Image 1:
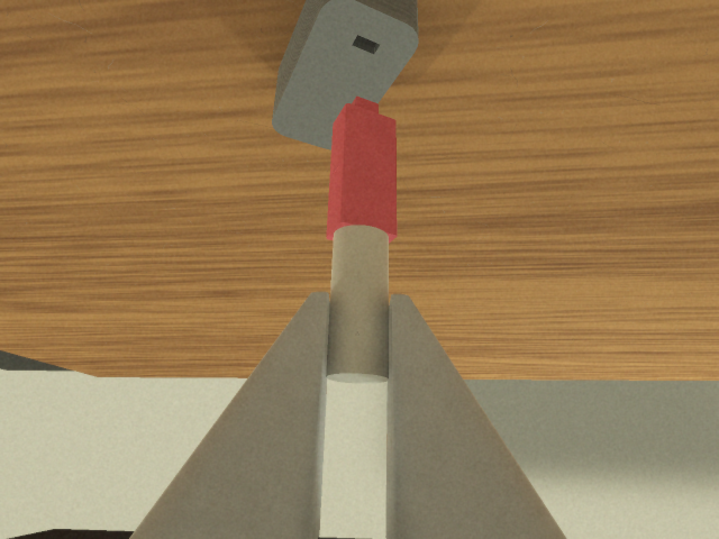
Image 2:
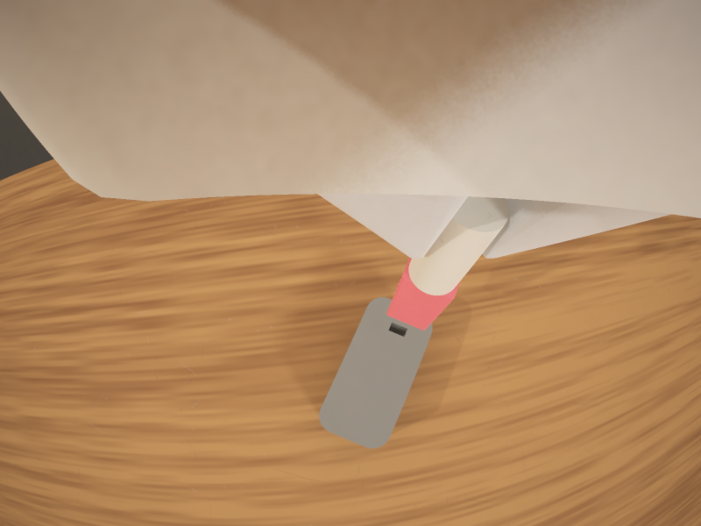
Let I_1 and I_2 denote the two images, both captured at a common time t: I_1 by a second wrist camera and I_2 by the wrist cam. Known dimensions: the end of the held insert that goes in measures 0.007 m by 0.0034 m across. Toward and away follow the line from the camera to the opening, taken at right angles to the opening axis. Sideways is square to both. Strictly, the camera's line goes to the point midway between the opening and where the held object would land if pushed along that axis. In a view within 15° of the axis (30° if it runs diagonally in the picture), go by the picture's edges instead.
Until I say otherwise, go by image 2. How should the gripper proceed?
It's lined up and straight, so push it straight in.

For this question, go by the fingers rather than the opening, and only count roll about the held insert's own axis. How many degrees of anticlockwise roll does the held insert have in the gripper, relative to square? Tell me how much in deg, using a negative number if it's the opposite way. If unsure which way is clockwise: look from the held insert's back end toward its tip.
-25
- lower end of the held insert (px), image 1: [364, 103]
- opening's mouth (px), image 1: [366, 44]
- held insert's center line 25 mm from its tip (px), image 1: [362, 177]
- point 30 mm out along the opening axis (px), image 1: [363, 123]
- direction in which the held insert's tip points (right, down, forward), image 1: [0.03, -0.92, 0.39]
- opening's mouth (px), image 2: [398, 329]
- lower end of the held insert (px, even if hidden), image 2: [407, 315]
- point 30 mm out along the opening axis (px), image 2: [410, 310]
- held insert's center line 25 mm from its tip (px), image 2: [420, 294]
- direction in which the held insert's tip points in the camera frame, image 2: [-0.04, 0.40, 0.92]
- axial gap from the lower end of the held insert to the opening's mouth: 23 mm
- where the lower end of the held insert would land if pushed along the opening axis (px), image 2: [398, 329]
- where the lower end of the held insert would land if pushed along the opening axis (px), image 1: [366, 44]
